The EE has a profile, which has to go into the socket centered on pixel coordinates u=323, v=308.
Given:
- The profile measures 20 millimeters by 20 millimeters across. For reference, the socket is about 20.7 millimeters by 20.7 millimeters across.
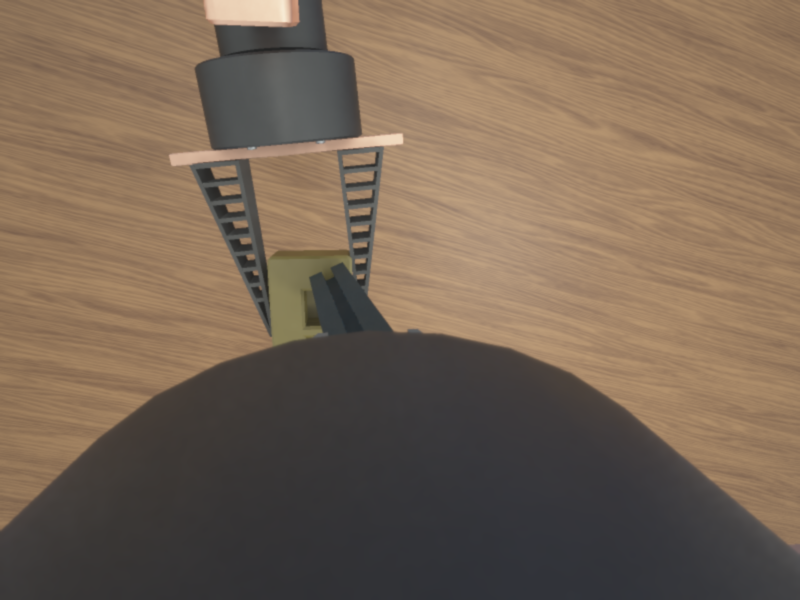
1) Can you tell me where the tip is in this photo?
[333, 285]
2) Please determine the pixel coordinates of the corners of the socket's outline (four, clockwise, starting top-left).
[303, 291], [341, 290], [342, 325], [305, 327]
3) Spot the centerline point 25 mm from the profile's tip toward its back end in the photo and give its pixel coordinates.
[338, 295]
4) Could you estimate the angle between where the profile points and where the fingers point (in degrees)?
9
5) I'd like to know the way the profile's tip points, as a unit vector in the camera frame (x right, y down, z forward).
[-0.23, -0.22, 0.95]
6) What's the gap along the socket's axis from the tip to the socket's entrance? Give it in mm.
Can't tell exactly from nearly end-on: about 0 to 19 mm. A side view would settle it.
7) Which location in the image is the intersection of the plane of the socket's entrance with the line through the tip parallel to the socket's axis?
[333, 284]
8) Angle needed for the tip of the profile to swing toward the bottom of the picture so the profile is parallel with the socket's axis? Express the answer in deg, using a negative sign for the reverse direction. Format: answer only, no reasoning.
0
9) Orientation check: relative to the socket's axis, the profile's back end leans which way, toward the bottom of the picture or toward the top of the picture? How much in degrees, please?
0°
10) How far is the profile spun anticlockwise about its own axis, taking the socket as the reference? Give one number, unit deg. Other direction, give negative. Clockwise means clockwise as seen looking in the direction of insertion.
+23
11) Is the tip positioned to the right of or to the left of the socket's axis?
Right
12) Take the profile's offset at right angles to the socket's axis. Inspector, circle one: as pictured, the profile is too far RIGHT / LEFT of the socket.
Right
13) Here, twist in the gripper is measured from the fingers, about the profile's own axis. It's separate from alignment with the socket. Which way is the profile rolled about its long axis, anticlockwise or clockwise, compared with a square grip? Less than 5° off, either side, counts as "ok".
Anticlockwise
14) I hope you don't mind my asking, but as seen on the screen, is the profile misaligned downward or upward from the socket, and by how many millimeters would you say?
Upward, 13.7 mm
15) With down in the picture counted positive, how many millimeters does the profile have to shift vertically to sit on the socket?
13.7 mm
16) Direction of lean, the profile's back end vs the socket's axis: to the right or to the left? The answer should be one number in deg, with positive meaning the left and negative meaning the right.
-7
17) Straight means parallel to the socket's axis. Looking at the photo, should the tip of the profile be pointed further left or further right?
It should be pointed further right.
